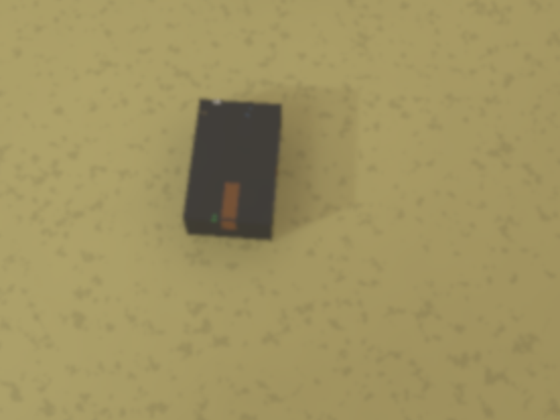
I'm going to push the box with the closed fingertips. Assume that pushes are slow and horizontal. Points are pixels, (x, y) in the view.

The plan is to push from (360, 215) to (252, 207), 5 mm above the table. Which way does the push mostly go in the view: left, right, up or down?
left

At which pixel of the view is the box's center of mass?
(235, 168)

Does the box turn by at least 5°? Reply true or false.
true
